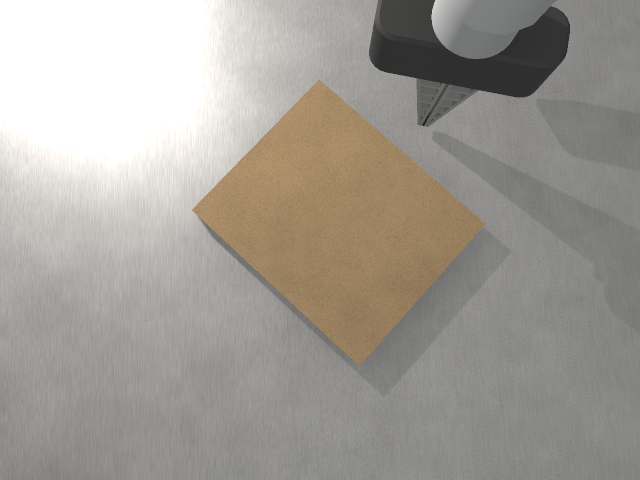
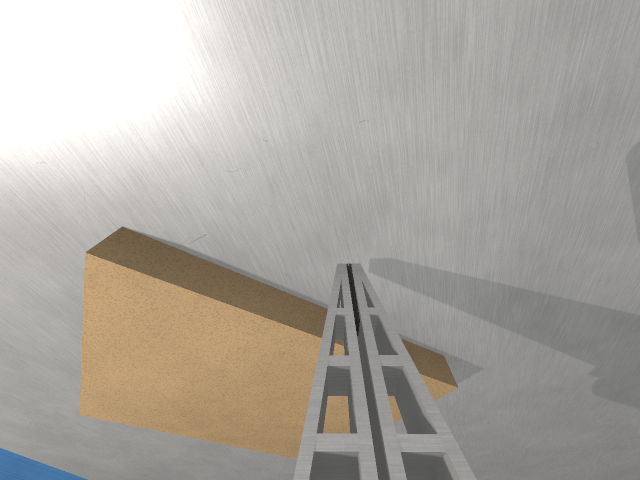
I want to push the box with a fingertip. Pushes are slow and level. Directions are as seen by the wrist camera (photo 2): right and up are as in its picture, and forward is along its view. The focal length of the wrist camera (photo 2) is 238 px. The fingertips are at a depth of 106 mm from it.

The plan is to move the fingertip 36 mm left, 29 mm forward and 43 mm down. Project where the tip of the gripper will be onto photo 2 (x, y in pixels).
[278, 340]

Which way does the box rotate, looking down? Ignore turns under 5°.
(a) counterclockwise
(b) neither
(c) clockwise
b
